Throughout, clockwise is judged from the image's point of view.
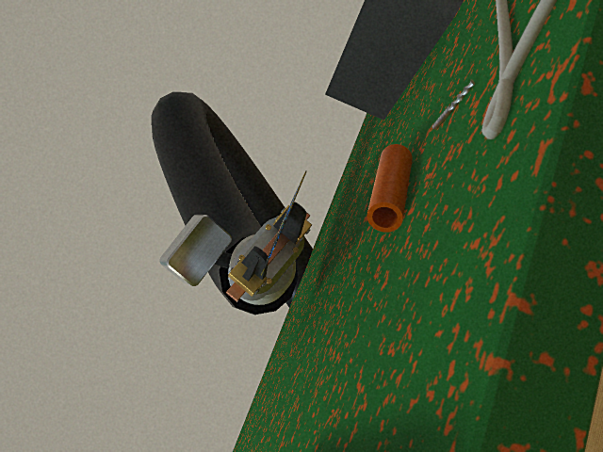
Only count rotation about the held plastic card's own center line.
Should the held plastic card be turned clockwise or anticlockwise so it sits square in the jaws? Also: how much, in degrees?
Clockwise, 17°

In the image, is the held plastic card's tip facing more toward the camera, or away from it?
Toward
